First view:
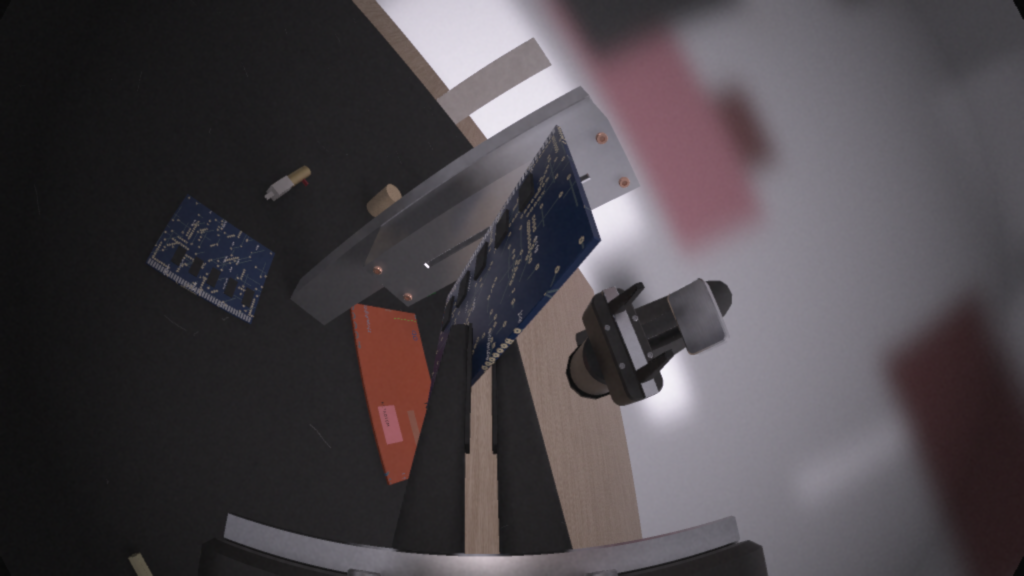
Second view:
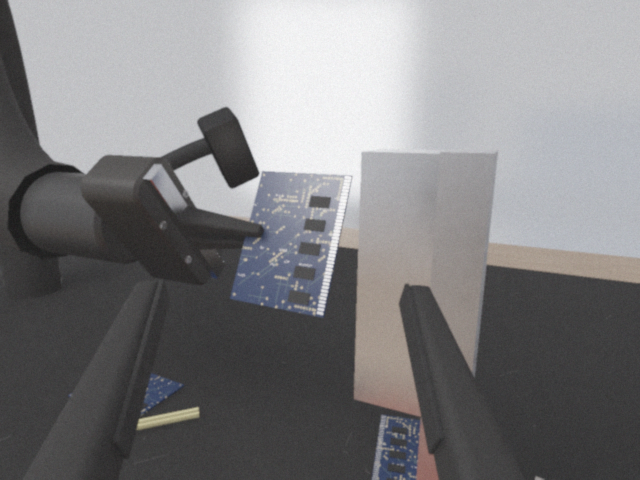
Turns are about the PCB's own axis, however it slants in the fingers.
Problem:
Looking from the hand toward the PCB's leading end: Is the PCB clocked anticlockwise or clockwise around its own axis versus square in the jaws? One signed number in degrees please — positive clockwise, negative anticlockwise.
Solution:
25
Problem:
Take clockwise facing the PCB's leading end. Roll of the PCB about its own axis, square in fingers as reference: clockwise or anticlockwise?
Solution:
Anticlockwise
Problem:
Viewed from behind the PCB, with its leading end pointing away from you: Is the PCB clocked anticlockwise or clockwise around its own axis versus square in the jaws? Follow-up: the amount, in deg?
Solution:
25° clockwise
